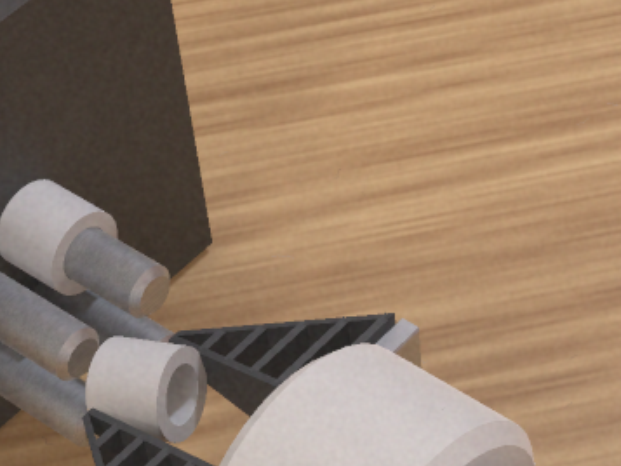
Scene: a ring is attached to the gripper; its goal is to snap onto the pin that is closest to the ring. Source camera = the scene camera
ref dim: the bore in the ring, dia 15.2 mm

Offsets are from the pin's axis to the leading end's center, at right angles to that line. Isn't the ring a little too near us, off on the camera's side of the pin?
No
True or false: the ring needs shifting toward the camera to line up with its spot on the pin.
True
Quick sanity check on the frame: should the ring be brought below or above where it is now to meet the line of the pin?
Above
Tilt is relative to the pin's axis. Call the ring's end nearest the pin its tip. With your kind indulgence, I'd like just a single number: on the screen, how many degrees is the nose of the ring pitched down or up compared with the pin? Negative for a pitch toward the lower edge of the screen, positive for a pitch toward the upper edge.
-20°
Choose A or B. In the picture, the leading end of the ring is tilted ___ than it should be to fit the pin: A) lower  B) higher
A
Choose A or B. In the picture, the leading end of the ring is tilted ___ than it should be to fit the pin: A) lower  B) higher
A
